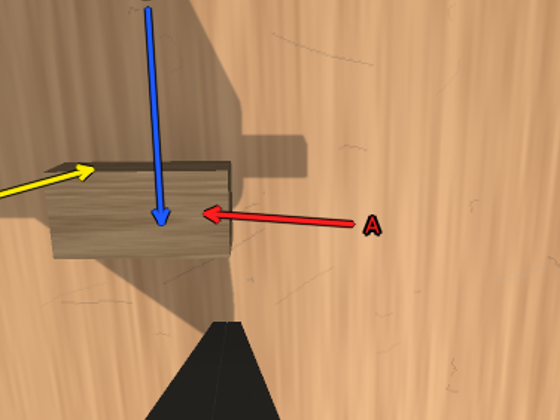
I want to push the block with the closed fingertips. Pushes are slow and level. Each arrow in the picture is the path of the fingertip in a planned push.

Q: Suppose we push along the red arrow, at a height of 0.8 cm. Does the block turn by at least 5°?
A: No.
